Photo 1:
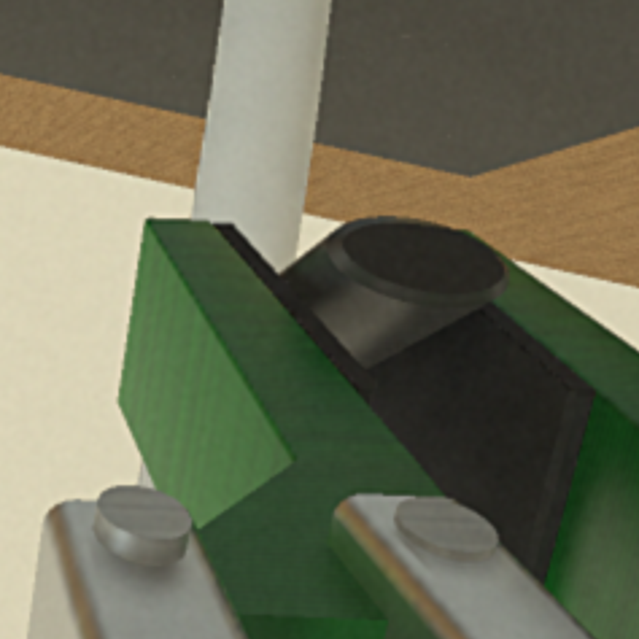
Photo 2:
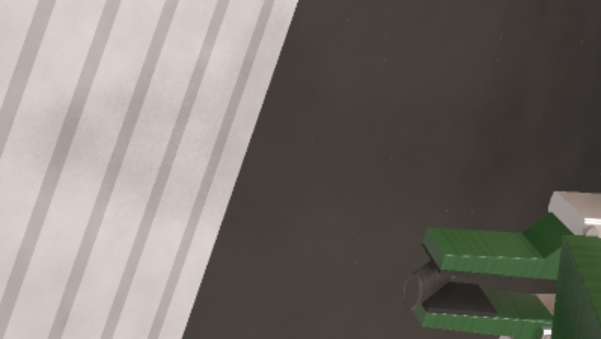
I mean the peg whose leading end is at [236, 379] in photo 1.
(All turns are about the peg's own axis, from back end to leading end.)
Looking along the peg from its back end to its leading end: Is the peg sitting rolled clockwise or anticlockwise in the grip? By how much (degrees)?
clockwise, 8 degrees

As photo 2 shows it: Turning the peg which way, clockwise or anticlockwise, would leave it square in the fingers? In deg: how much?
clockwise, 8 degrees

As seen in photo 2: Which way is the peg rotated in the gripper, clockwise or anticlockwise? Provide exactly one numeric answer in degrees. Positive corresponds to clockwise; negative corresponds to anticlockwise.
-8
